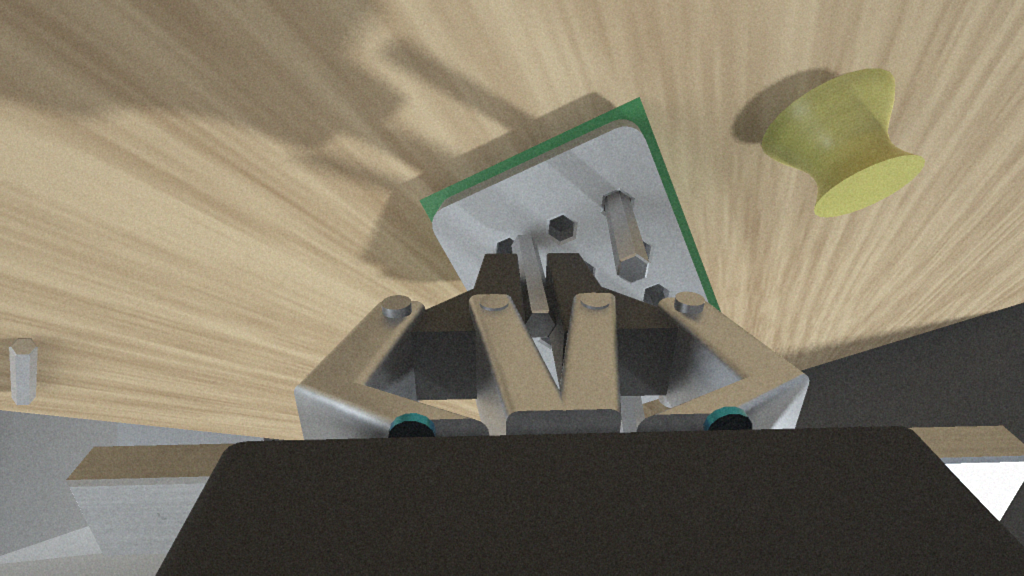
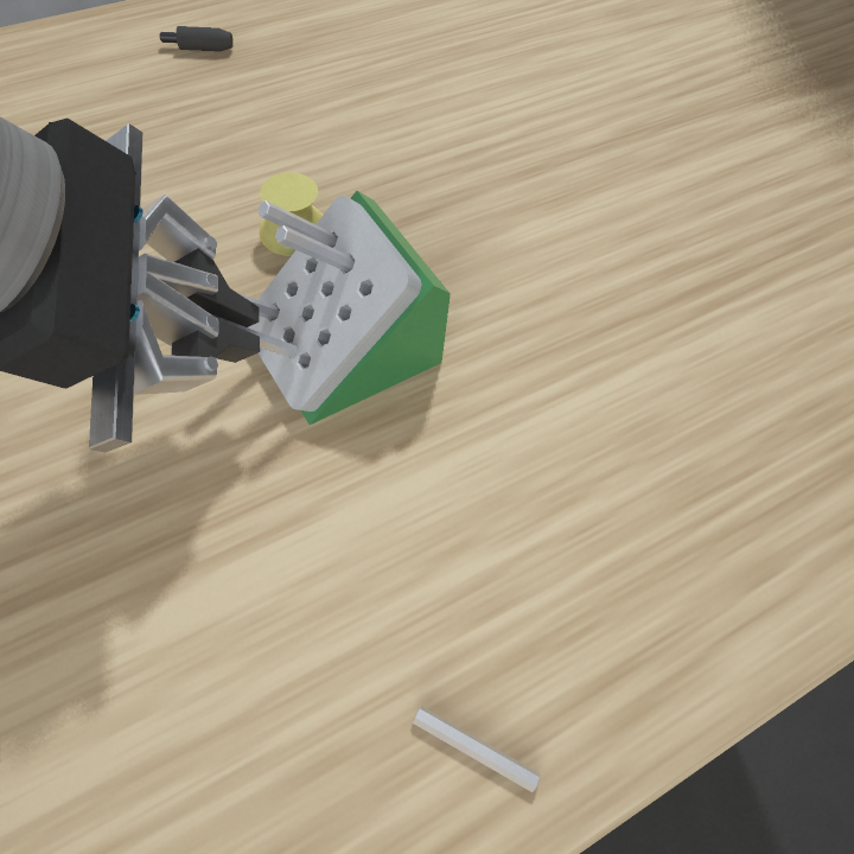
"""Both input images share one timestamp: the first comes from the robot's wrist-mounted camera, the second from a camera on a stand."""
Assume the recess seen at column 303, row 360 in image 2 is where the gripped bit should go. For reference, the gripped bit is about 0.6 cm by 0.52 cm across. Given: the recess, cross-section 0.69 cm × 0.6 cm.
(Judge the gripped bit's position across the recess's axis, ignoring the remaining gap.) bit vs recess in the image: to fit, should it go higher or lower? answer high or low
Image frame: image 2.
low

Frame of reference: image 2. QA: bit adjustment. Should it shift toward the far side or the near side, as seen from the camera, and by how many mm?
Near side, 4.3 mm

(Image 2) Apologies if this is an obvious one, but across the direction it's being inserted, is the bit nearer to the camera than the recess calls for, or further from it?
further

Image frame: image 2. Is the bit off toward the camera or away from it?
away

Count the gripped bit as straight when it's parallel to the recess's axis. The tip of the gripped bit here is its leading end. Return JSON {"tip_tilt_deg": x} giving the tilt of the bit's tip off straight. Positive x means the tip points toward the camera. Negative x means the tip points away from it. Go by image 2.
{"tip_tilt_deg": 6.8}

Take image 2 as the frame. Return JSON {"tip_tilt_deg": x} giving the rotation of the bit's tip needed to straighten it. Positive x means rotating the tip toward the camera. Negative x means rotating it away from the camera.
{"tip_tilt_deg": -6.8}

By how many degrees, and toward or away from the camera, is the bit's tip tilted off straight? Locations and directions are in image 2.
6.8 degrees, toward the camera.

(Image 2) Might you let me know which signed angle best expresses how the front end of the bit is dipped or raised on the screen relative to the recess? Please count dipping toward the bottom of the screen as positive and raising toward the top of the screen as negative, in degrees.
+4.8°

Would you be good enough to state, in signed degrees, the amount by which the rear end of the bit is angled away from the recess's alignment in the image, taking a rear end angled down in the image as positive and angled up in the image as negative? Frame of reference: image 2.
-4.8°
